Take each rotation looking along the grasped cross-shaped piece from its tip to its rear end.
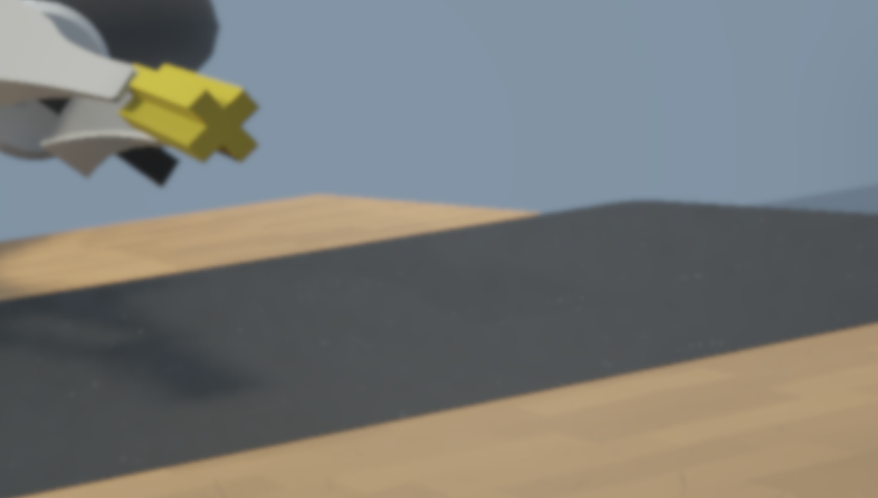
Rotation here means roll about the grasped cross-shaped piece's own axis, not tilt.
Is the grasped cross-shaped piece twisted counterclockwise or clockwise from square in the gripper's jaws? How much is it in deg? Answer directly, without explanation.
10.0° clockwise

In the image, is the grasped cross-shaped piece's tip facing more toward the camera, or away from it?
Toward
